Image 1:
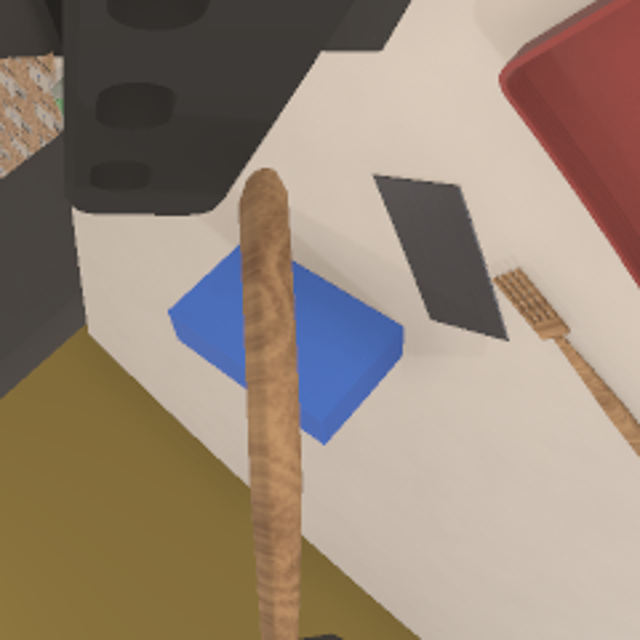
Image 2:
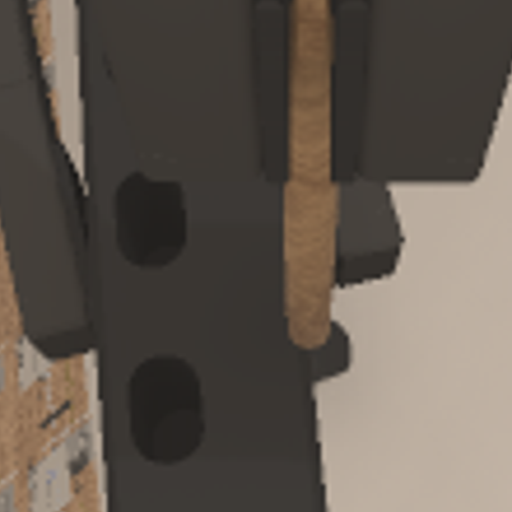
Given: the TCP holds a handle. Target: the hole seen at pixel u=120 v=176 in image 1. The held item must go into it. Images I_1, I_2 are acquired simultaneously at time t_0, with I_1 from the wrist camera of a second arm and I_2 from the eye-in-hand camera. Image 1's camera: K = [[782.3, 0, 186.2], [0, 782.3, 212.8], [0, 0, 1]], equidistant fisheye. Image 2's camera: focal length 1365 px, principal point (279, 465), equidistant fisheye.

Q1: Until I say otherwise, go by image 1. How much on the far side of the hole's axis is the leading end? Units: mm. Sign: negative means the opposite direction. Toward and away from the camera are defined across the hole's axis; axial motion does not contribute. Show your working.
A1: Image 1: leading end at (261, 175), hole at (120, 176)
Image 2: leading end at (309, 317), hole at (165, 409)
Let g be the gap along the axis, d the offset away from image 1's camera, and s the offset to the right in image 1
s ≈ 23.8 mm
In image 1 it looks -0.2 mm out along the axis: 0.95 g + 0.31 d - 0.03 s = -0.2
In image 2 it looks 4.2 mm out along the axis: 0.25 g - 0.96 d - 0.15 s = 4.2
Solving: g = 2.9 mm, d = -7.3 mm
Answer: -7.3

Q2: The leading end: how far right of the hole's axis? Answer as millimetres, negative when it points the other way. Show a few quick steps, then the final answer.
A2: Leading end at (261, 175), hole at (120, 176)
Gap along the axis ≈ 2.9 mm
Pushed straight in, it lands at (260, 158)
Its miss has a component of 140.2 px right
Scale that way ≈ 5.89 px/mm
Offset = 140.2 / 5.89 = 23.8 mm
Answer: +23.8

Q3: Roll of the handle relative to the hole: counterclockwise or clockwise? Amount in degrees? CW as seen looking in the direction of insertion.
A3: 7 degrees clockwise
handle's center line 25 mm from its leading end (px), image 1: (269, 326)
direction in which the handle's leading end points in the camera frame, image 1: [-0.03, -0.96, 0.27]
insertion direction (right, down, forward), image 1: [-0.03, -0.96, 0.27]
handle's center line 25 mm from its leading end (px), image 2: (309, 259)
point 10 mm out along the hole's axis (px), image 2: (158, 392)
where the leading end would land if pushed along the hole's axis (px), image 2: (309, 322)

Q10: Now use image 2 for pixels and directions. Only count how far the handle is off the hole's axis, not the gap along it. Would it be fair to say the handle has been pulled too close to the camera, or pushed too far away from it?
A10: pushed

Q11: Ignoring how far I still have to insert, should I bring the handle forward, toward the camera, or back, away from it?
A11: I should bring it forward.

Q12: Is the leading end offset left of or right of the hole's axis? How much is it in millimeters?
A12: 23.2 mm right

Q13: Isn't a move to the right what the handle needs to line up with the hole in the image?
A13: No
